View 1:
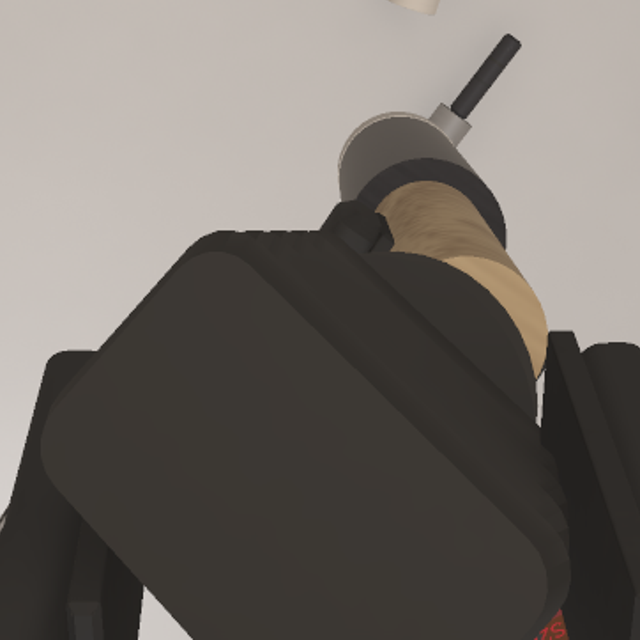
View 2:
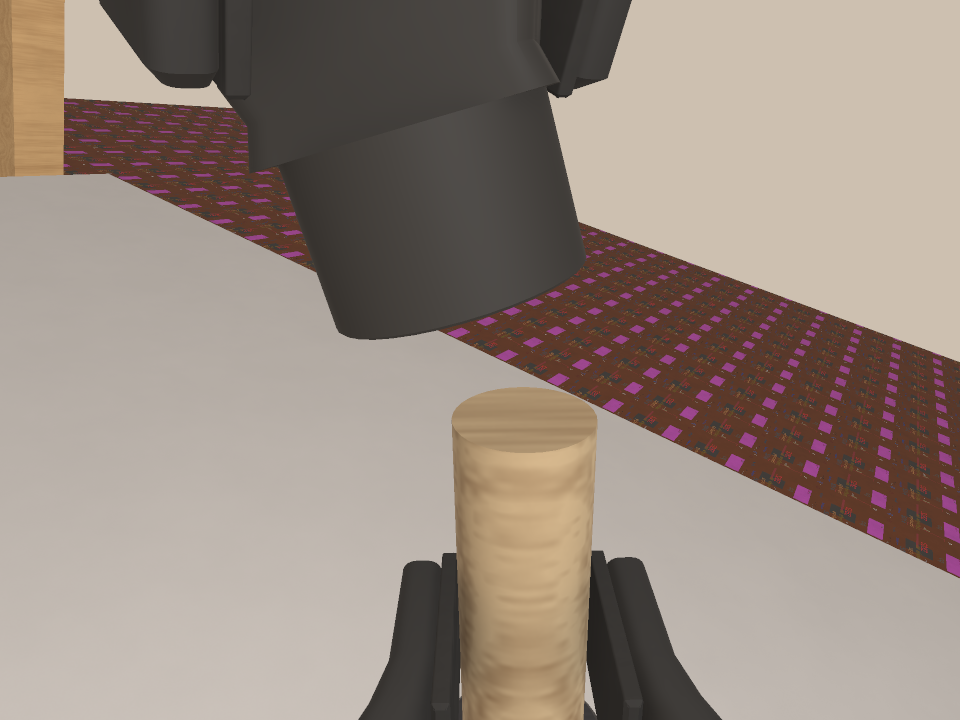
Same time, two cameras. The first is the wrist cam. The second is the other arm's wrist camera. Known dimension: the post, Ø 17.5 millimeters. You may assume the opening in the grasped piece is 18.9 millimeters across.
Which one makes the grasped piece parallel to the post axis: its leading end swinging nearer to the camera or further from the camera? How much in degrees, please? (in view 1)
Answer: Nearer, 13°
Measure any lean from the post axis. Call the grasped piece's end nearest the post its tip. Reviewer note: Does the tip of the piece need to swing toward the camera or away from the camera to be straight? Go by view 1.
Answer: The tip needs to swing 13° toward the camera.
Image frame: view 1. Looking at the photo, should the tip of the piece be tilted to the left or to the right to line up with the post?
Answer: To the left.
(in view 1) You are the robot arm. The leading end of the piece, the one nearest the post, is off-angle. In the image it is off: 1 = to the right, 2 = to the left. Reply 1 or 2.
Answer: 1
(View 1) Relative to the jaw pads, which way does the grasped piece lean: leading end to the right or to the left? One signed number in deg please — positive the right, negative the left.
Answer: 12
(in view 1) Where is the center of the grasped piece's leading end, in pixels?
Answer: x=394, y=395
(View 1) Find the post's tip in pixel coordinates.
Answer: x=467, y=336
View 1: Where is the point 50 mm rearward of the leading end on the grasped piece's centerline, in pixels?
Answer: x=288, y=504
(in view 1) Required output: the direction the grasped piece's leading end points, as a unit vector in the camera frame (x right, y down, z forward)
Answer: [0.20, 0.18, 0.96]
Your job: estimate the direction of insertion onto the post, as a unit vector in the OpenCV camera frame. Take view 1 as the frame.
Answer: [0.02, -0.01, 1.00]
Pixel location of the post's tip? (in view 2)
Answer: x=524, y=417
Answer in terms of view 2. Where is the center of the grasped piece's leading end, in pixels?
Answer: x=460, y=290
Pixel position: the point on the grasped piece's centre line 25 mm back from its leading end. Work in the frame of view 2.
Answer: x=386, y=38
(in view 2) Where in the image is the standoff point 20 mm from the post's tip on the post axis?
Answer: x=525, y=253
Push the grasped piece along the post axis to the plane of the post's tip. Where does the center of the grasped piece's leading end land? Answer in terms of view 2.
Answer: x=465, y=440
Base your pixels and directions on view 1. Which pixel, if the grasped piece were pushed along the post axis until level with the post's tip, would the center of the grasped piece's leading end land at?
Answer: x=384, y=342
